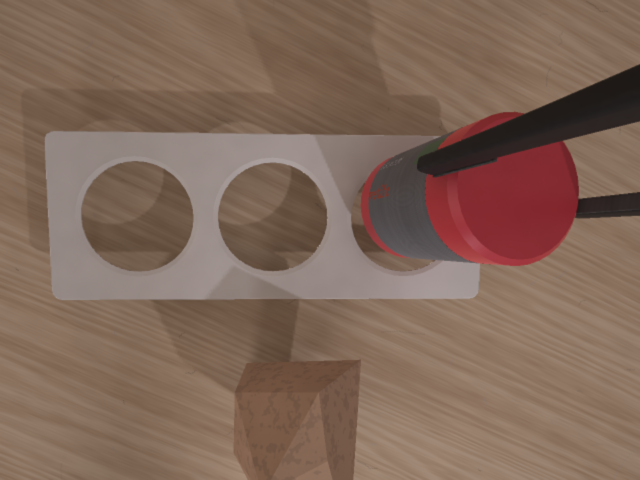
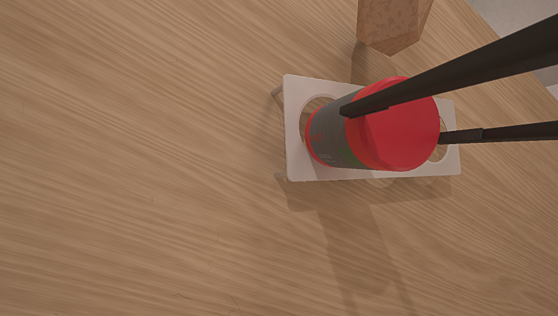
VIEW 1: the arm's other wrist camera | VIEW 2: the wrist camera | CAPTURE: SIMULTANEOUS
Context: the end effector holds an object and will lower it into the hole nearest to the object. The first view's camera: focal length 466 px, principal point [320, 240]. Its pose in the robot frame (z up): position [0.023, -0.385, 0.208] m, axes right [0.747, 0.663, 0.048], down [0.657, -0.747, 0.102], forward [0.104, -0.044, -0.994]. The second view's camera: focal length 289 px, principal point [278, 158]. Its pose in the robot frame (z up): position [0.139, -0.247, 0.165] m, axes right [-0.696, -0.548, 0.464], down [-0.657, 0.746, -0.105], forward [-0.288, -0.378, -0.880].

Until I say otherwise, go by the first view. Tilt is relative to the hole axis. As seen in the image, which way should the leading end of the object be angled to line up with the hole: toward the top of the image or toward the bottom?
top
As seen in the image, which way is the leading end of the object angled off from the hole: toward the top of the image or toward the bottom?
bottom
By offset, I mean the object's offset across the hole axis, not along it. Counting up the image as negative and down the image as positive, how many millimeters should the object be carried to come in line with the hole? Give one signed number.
+5.6 mm
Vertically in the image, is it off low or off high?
High
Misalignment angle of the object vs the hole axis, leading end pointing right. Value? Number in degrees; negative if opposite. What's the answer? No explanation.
-13
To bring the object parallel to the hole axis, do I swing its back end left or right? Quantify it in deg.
Left, 13°
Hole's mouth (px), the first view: [405, 218]
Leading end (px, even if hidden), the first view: [407, 206]
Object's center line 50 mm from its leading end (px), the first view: [473, 195]
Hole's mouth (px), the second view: [328, 129]
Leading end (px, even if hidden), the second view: [333, 135]
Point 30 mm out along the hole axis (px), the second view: [357, 120]
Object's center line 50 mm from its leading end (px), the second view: [374, 128]
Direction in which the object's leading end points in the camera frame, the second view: [-0.26, 0.00, 0.96]
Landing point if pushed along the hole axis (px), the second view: [329, 136]
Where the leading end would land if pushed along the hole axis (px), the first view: [404, 206]
